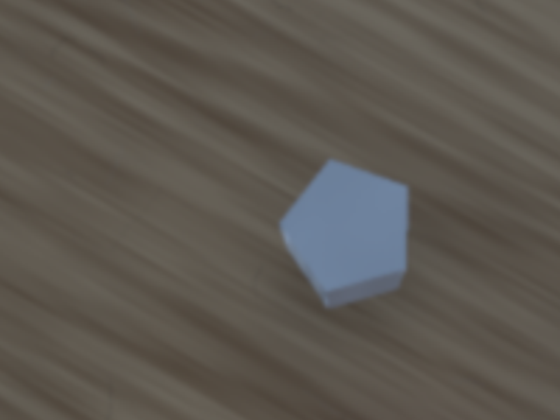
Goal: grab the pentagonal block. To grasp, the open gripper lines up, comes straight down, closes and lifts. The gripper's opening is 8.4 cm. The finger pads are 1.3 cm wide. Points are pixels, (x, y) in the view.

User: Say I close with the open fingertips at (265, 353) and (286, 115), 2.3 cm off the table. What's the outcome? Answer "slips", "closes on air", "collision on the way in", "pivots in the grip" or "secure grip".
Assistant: slips
